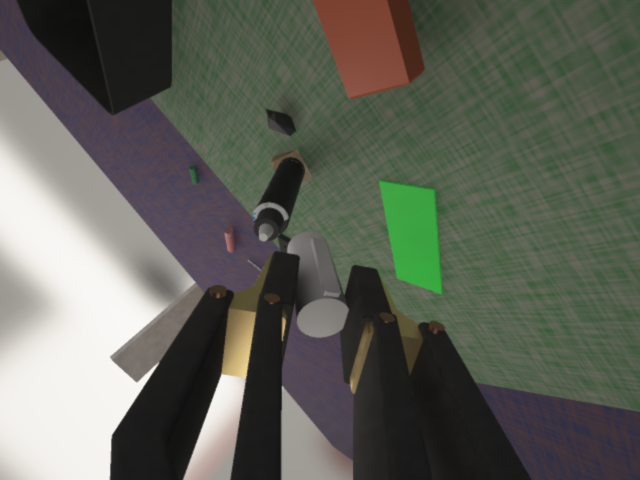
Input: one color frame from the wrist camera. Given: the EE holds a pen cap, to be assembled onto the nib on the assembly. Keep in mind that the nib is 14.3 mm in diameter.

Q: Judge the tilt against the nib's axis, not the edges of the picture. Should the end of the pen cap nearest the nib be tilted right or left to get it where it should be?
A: right
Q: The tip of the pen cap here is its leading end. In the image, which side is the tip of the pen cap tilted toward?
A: Left
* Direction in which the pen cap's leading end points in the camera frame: [-0.15, -0.53, 0.83]
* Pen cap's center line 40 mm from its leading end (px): (321, 307)
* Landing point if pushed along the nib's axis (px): (308, 244)
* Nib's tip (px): (263, 237)
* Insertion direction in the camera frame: [0.07, -0.51, 0.86]
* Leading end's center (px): (307, 248)
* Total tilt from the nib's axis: 13°
